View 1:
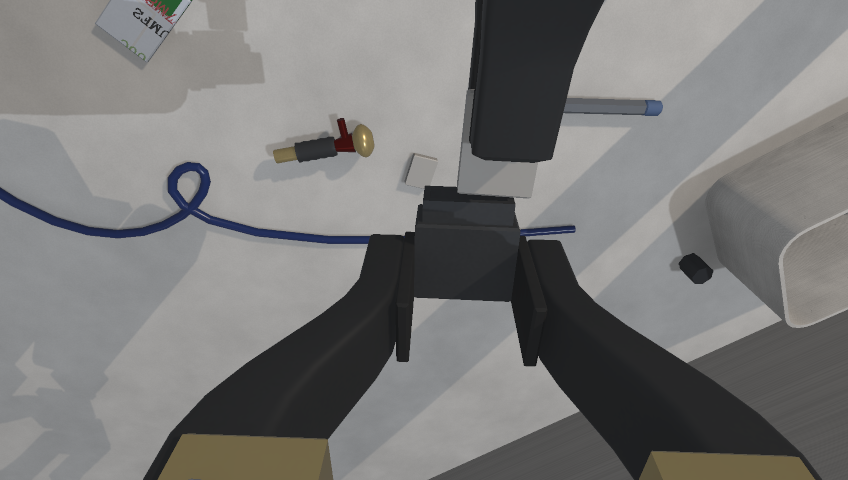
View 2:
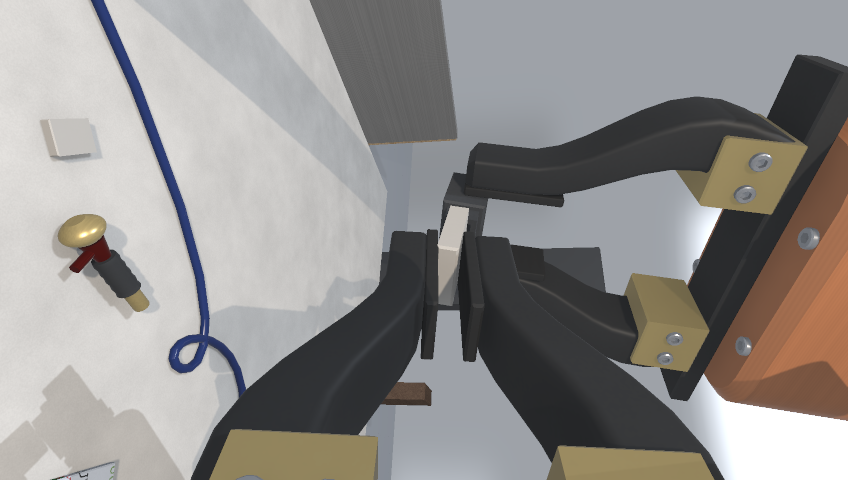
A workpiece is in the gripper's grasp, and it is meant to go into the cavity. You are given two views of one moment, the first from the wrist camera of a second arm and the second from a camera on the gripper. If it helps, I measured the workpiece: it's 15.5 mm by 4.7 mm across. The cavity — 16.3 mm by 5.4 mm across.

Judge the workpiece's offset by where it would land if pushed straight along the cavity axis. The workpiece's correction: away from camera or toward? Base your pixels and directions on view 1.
Toward the camera.
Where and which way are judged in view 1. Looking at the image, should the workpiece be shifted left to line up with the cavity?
Yes
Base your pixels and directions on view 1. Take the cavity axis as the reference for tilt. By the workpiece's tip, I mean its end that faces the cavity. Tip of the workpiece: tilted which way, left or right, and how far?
2° to the left
